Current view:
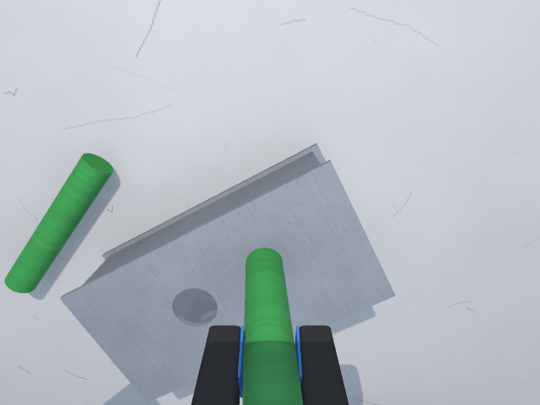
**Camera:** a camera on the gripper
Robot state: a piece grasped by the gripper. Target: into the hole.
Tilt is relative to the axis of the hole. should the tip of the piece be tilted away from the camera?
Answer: yes

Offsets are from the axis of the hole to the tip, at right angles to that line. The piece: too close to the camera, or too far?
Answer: Too close

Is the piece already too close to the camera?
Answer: Yes

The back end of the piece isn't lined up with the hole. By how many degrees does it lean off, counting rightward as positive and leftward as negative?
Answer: +4°

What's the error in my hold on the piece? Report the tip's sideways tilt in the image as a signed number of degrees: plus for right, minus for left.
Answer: -4°

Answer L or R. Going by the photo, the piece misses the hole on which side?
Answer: R

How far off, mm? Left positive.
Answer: -23.8 mm

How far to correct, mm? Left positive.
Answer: 23.8 mm
